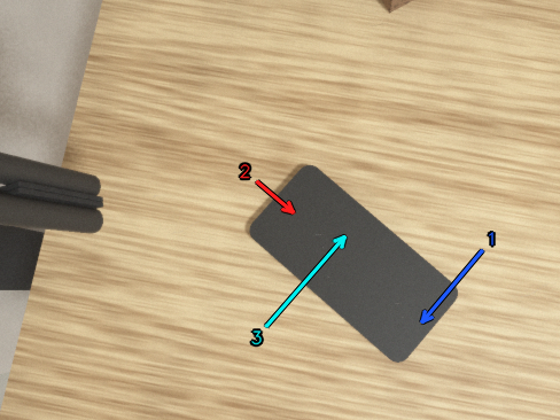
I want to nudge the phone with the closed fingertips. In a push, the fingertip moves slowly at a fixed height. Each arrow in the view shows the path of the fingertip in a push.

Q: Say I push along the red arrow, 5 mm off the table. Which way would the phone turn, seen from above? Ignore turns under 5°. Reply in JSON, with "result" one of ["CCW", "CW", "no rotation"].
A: {"result": "no rotation"}
